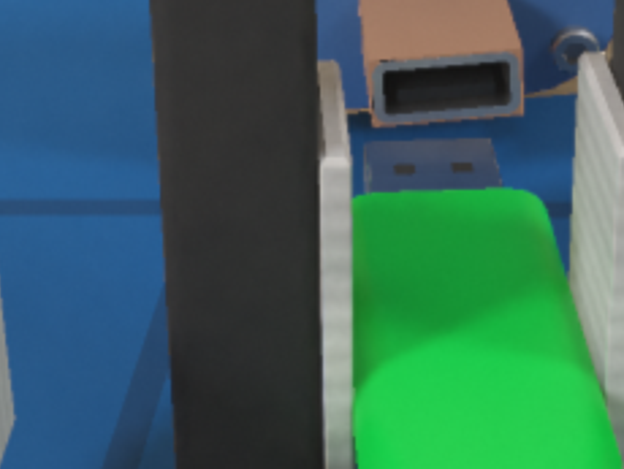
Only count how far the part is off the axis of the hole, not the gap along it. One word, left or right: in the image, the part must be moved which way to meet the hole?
right
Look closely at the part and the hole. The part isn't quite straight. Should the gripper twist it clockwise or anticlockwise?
anticlockwise
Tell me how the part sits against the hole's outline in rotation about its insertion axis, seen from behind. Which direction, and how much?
Clockwise, 3.4 degrees
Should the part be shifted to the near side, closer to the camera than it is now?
Yes
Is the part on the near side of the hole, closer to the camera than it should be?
No
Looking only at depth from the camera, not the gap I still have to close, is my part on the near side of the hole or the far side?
It's on the far side.
